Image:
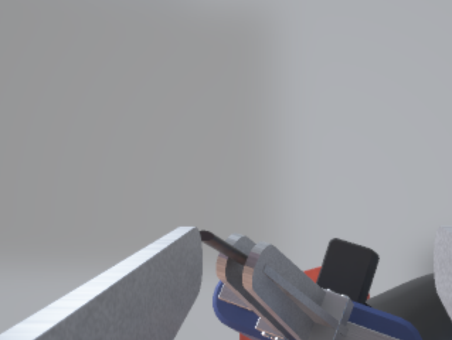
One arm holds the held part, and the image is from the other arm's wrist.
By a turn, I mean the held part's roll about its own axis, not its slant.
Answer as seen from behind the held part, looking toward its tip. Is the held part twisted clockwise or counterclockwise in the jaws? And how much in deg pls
10 degrees clockwise
